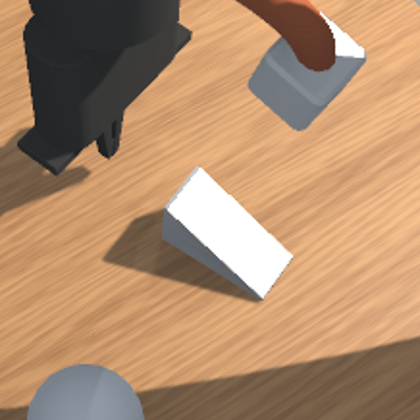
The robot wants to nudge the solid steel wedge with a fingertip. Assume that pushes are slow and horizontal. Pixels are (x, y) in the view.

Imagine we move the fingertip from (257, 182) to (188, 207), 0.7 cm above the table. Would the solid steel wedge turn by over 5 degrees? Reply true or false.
true
